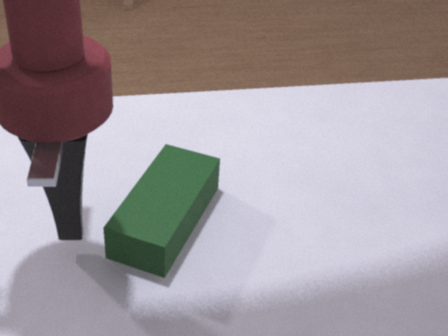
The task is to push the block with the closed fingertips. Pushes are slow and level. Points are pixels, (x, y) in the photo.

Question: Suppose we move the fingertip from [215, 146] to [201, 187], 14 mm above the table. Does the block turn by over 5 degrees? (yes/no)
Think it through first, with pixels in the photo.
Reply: In the photo, it goes mostly down.
The center of mass is at [165, 206].
The push's line passes right of the center of mass.
Pushing down, right of the center of mass, turns it clockwise.
Answer: yes
